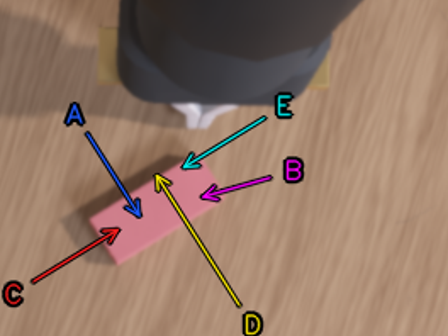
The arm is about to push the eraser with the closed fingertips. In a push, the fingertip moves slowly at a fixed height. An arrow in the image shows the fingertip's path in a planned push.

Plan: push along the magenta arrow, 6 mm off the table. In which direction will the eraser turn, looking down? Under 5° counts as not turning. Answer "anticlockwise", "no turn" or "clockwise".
no turn
